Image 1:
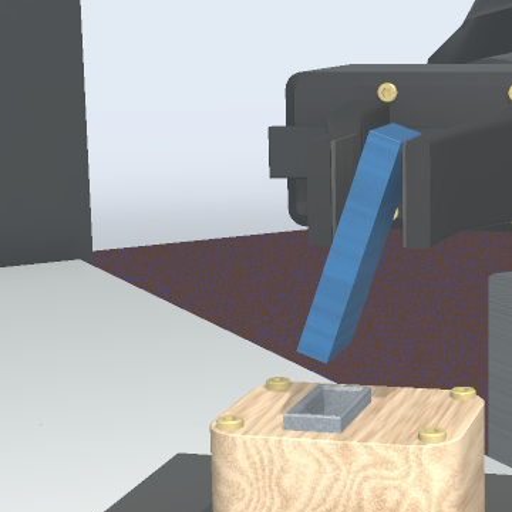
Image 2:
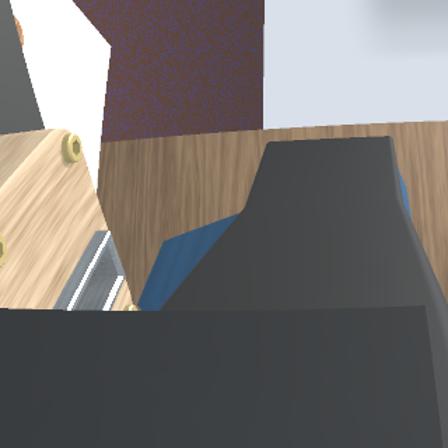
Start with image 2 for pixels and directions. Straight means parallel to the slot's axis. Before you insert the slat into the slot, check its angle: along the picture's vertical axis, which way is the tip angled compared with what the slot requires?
Down

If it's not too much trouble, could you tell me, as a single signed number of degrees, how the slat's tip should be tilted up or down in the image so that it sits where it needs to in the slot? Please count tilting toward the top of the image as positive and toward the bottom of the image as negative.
+14.5°

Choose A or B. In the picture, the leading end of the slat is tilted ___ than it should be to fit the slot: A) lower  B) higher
A

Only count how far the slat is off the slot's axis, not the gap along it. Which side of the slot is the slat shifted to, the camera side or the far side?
The far side, 1.7 mm.

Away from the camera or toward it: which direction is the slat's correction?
Toward the camera.

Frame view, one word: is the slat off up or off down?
up

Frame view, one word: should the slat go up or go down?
down

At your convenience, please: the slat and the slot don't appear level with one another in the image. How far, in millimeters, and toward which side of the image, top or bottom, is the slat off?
Toward the top, 1.5 mm

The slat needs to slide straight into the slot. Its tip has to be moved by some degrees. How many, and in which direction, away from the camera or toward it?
13.4 degrees, toward the camera.

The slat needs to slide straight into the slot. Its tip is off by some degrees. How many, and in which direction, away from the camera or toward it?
13.4 degrees, away from the camera.
